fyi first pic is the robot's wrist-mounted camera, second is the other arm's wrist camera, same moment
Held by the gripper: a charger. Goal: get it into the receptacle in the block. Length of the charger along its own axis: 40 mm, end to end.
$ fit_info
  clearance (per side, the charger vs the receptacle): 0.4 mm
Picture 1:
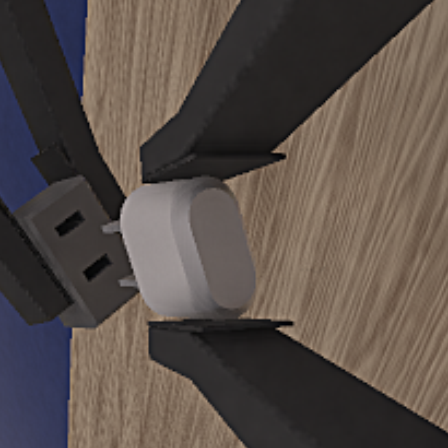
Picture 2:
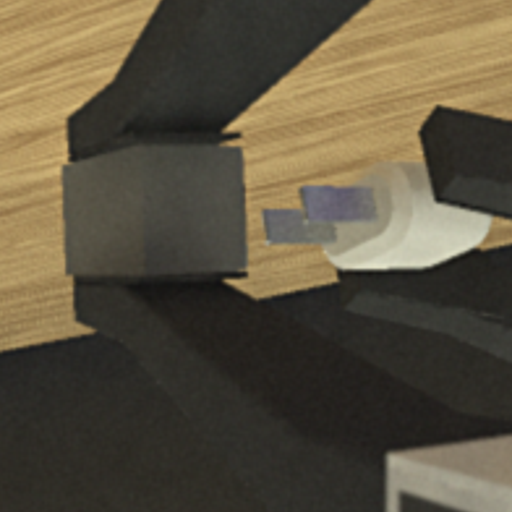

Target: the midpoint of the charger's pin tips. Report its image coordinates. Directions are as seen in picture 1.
[122, 251]
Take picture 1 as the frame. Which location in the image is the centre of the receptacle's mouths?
[83, 246]
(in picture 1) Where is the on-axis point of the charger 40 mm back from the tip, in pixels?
[223, 248]
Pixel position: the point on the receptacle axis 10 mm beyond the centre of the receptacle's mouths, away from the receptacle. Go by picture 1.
[102, 243]
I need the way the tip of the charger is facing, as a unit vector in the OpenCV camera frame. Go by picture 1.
[-0.51, -0.01, 0.86]
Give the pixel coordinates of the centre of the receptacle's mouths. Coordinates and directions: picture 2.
[206, 217]
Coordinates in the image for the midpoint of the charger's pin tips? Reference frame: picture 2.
[282, 215]
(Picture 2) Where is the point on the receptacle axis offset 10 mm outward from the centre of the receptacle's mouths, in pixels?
[258, 216]
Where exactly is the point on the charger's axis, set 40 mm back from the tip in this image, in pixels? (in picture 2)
[452, 216]
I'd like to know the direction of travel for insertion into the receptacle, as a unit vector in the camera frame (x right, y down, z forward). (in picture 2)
[-0.93, 0.03, -0.37]
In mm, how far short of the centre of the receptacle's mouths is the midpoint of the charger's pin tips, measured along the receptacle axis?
16.4 mm
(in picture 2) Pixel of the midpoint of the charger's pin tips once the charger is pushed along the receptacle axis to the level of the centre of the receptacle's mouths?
[199, 217]
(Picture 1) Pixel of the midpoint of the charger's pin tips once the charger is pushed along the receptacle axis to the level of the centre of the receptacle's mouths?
[89, 254]
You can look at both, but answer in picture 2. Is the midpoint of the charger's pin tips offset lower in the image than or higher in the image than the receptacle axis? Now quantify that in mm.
Lower, 0.1 mm
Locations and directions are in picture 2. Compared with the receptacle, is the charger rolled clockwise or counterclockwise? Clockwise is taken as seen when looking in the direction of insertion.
Clockwise
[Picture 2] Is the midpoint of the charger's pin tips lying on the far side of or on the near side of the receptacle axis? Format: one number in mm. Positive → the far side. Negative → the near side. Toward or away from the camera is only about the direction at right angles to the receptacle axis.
+2.5
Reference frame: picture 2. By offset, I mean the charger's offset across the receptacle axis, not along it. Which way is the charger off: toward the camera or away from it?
Away from the camera, 2.5 mm.
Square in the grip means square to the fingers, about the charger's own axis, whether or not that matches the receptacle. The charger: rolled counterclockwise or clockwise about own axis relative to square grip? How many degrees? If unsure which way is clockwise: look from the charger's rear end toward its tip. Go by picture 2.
Counterclockwise, 18 degrees
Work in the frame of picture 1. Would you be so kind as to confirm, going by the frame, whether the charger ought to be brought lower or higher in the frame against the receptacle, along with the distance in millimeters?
Higher, 2.2 mm
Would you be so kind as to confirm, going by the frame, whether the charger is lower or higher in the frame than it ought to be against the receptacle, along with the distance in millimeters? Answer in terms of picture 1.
Lower, 2.2 mm
